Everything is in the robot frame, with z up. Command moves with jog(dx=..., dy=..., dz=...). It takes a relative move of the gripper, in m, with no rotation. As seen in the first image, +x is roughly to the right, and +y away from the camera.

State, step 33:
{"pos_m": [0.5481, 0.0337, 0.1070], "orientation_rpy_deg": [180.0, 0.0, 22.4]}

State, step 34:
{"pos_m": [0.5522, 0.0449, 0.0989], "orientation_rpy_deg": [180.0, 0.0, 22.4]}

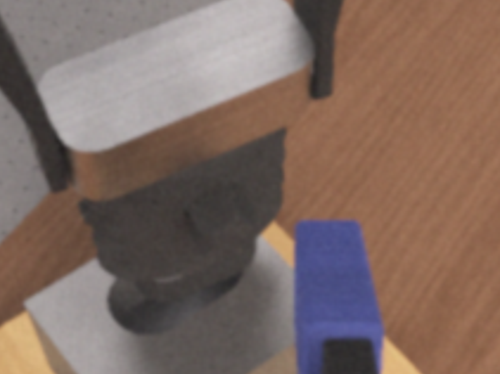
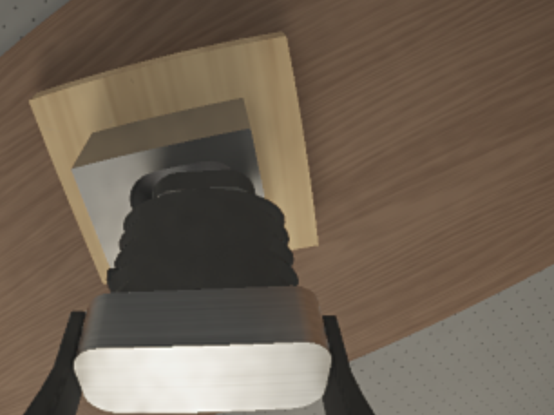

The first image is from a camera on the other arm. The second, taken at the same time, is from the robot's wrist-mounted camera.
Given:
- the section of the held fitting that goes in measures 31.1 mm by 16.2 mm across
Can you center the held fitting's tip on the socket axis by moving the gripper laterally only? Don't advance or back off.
jog(dx=-0.0045, dy=-0.0042, dz=0.0000)

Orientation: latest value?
[180.0, 0.0, 22.4]
